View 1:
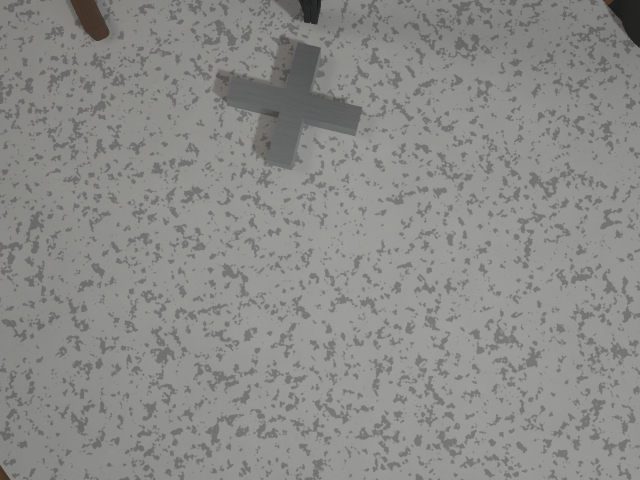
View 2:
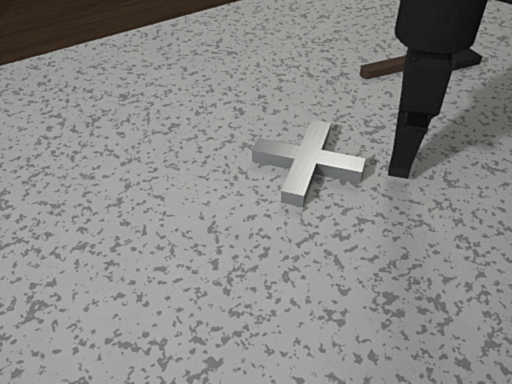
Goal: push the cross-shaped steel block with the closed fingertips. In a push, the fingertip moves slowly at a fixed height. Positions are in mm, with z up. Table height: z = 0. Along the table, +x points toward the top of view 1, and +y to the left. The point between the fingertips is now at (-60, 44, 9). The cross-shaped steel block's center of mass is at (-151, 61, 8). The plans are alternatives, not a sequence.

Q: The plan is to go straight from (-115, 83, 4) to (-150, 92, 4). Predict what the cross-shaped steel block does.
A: It slides, and turns counterclockwise by about 25° (seen from above).

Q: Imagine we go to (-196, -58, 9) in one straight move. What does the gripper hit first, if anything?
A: Nothing

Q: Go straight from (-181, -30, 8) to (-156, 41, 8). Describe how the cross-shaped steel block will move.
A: It slides along with almost no turn.

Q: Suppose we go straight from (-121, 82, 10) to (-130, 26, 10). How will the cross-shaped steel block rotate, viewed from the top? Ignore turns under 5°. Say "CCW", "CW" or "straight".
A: CW

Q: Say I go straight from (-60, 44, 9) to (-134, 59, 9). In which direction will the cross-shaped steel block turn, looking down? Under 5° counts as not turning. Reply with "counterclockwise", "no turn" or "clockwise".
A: no turn

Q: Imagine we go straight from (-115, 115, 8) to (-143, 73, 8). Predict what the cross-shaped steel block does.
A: It slides, and turns counterclockwise by about 15° (seen from above).

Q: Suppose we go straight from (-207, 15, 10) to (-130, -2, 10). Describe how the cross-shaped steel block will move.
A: It slides, and turns counterclockwise by about 40° (seen from above).

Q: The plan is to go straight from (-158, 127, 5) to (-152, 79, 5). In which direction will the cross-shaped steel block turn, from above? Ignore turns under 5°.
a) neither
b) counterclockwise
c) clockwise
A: c

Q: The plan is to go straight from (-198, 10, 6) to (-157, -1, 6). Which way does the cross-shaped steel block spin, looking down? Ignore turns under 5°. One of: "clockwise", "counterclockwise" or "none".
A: counterclockwise

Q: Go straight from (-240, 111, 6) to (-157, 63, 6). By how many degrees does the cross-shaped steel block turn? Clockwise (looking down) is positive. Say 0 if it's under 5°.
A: -9

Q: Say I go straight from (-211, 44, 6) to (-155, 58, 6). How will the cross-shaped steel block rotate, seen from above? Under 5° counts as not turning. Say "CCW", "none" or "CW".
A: none

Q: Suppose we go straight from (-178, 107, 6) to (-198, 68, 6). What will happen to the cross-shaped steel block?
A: It slides, and turns counterclockwise by about 20° (seen from above).
